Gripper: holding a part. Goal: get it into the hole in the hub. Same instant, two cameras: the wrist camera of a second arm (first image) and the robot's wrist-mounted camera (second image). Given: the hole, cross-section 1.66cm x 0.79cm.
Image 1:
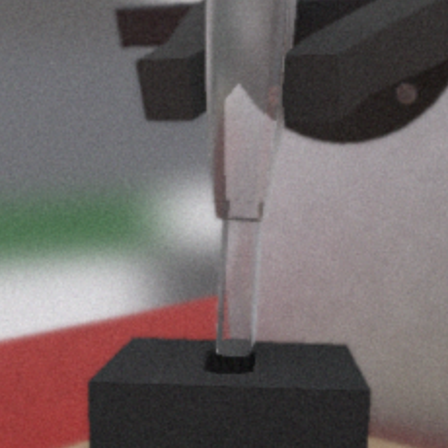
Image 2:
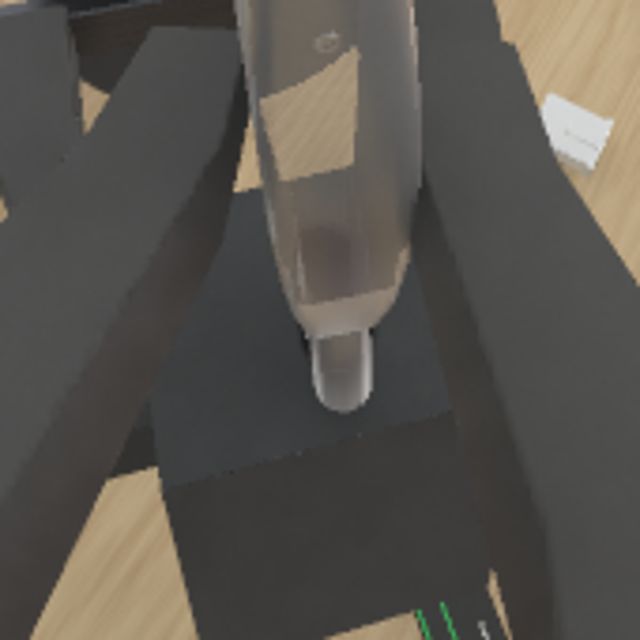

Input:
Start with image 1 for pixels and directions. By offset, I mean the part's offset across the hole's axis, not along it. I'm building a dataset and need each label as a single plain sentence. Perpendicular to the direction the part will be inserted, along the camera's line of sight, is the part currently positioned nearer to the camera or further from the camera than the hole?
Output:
It is positioned further from the camera.
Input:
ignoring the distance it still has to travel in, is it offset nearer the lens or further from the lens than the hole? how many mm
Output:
further from the lens, 6 mm
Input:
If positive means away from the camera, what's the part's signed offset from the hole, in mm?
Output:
+6 mm
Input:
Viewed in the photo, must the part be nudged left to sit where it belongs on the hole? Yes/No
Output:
Yes
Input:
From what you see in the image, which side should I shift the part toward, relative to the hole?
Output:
The left
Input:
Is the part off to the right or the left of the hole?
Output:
It's off to the right.
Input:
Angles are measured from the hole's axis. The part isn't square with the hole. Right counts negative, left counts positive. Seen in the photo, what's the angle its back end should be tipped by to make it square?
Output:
2°
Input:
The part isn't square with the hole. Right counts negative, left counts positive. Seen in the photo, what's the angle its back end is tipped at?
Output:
-2°
